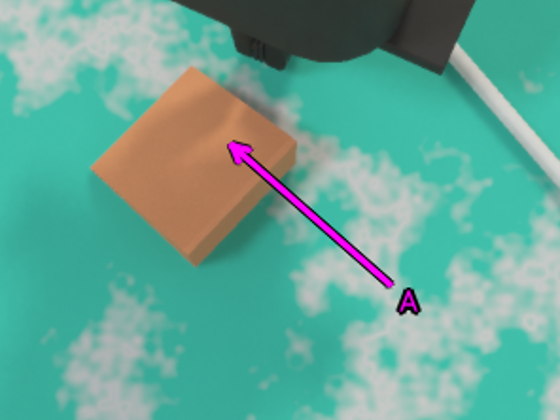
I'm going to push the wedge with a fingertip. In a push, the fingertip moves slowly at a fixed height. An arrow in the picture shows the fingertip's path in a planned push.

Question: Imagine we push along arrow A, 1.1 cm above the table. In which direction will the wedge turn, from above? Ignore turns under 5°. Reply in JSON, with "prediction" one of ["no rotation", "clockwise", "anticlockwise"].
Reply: {"prediction": "anticlockwise"}
